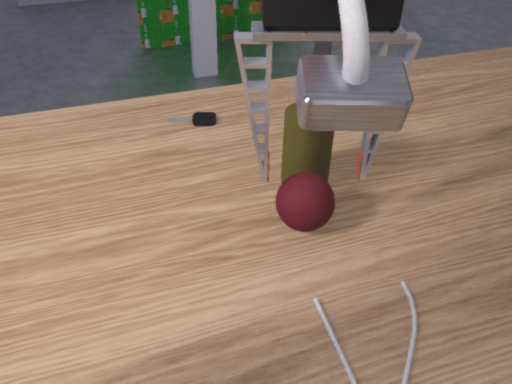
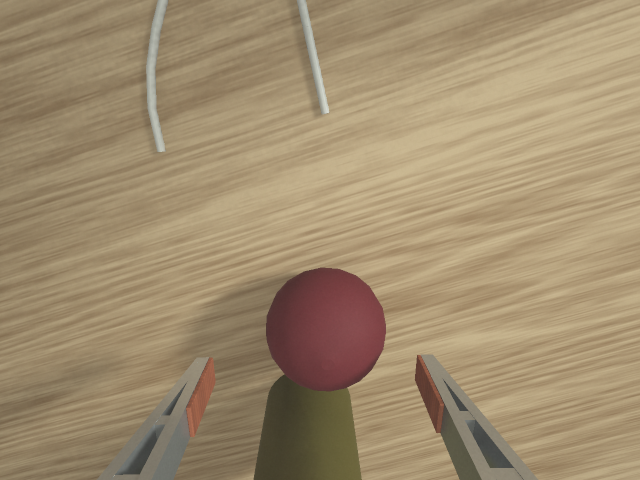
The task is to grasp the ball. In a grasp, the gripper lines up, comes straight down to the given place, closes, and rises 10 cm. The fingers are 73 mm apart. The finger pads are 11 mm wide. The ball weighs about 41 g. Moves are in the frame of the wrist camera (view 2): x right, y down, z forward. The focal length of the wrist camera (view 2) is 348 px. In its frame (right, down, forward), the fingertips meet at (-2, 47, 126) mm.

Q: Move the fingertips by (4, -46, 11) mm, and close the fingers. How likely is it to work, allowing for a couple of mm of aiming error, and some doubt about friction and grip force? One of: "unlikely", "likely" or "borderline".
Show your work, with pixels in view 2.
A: Open fingertips: (233, 242) and (419, 241)
Their height above the table: 26 mm
Way in: clear.
Between the pads: nothing. They close 7 mm to the side of it.
Answer: unlikely
